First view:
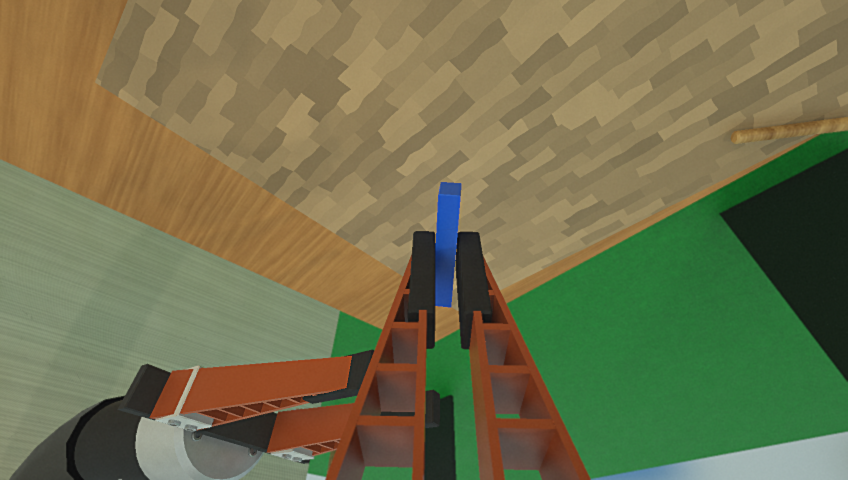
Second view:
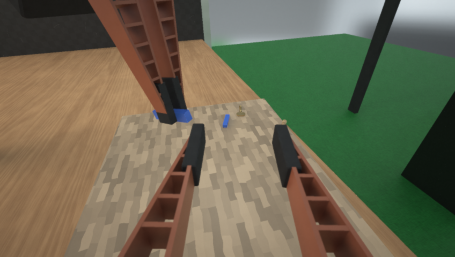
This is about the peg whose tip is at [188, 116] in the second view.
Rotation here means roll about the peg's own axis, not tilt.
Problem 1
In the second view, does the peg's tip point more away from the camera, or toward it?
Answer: Toward

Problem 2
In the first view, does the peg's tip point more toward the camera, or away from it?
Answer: Away

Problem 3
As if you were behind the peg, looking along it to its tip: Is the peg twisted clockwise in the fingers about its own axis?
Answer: Yes
